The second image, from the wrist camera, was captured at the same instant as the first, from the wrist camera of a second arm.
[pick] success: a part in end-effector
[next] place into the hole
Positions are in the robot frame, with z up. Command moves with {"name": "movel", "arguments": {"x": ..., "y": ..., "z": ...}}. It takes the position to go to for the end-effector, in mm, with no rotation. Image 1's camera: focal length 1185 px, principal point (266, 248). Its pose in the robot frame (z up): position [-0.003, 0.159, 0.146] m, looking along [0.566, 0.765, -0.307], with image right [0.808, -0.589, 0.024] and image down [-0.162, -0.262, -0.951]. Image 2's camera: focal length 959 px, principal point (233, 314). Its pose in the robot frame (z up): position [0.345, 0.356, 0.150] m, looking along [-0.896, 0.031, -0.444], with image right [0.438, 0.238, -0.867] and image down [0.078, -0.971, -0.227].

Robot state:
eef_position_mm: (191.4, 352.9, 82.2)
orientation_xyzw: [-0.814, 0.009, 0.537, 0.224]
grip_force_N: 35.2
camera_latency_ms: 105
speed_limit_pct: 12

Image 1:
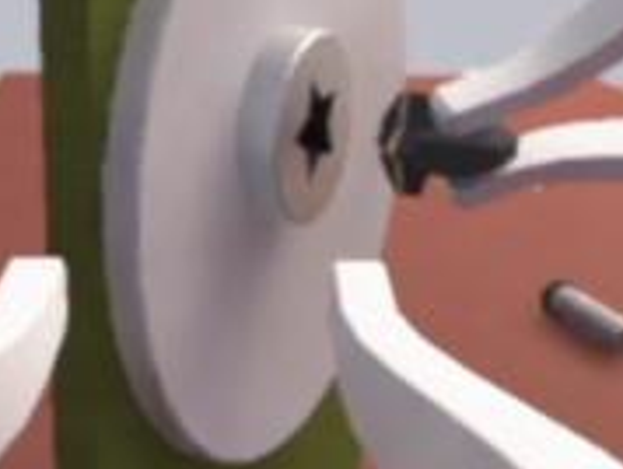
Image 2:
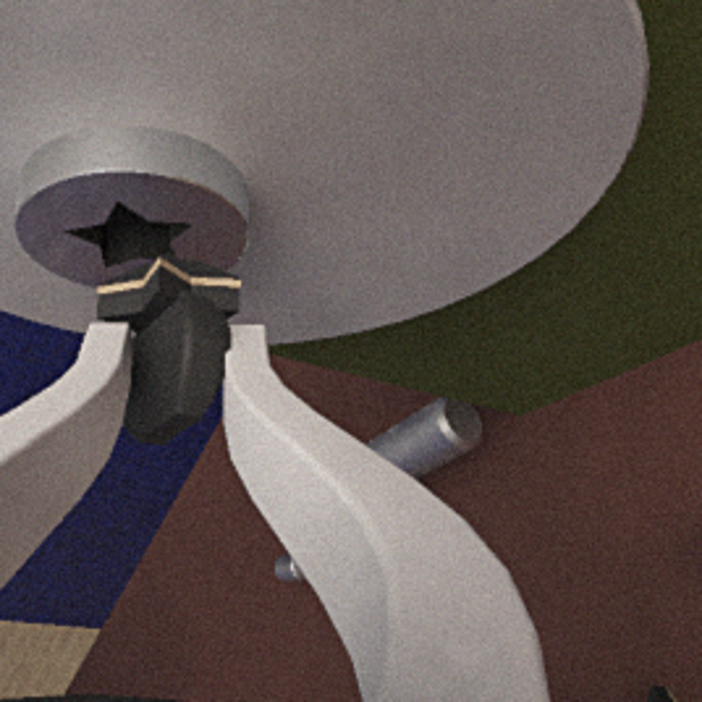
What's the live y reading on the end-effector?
352.9 mm
